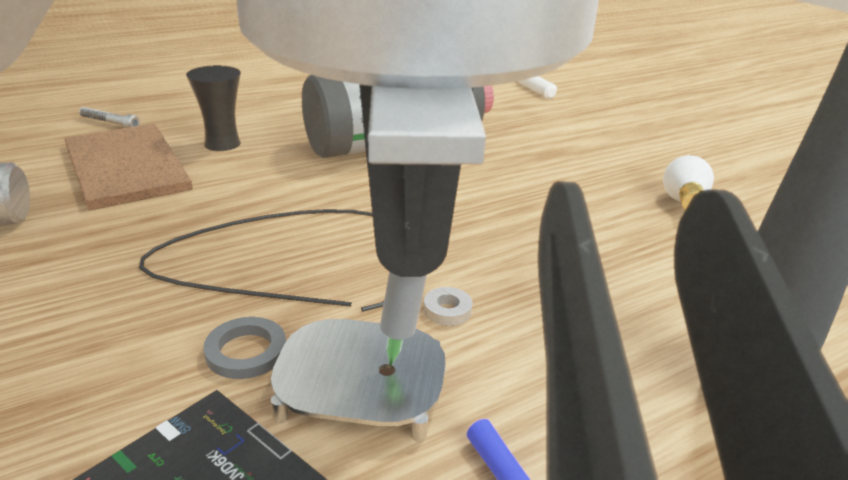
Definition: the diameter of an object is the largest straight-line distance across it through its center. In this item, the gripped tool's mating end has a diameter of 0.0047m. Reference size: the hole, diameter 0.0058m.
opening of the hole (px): (386, 369)
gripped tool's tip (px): (390, 365)
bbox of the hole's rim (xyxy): [378, 363, 395, 376]
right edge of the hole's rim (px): (395, 369)
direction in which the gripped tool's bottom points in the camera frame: [-0.17, 0.84, 0.52]
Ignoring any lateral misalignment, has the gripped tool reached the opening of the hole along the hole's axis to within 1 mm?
yes
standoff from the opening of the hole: 0.7 mm
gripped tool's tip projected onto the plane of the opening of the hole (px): (390, 366)
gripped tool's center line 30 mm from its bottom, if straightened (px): (392, 292)
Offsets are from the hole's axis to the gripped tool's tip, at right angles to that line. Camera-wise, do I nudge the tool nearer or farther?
nearer
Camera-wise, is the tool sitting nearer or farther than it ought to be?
farther
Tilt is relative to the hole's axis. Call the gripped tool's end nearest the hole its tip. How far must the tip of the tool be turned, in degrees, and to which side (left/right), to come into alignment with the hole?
7 degrees, right
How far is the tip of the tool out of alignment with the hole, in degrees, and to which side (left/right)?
7 degrees, left
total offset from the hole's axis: 1.8 mm
